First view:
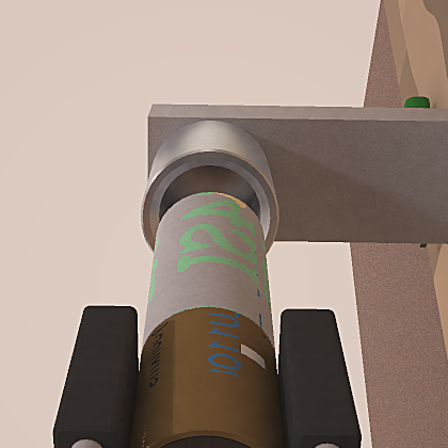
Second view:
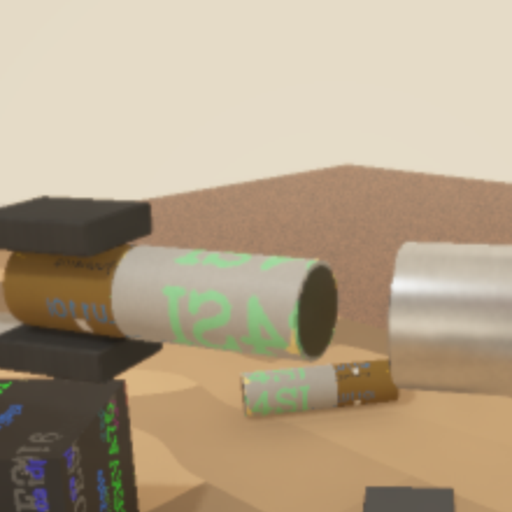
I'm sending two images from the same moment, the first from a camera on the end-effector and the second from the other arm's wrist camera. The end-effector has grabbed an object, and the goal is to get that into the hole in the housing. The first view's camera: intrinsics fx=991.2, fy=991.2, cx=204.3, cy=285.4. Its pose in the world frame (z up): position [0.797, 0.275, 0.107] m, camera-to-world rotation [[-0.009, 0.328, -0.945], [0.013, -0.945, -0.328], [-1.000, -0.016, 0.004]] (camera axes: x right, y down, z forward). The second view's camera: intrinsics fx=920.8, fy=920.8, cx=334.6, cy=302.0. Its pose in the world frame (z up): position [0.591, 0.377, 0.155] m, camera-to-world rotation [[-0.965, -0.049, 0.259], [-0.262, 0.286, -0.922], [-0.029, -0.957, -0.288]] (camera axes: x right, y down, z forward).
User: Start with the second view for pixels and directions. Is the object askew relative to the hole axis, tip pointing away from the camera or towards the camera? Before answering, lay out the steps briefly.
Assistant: Tip at (318, 311)
50 mm back along its center line: (92, 287)
If it were straight, that would be at (68, 298)
The difference has a component of 20.4 px away from the camera
At about 2.69 px/mm, that's 20.4 / 2.69 = 7.6 mm
Its tail end leans asin(7.6 / 50) = 9° that way, so its tip points towards the camera
So: towards
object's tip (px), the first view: (210, 241)
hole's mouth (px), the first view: (209, 217)
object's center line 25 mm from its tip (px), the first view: (209, 315)
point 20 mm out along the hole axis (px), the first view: (209, 249)
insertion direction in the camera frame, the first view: [0.01, -0.33, 0.94]
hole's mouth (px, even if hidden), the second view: (402, 315)
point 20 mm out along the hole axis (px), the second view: (292, 309)
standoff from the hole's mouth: 15.1 mm
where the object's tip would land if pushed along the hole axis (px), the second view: (402, 316)
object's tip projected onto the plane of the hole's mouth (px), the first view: (210, 217)
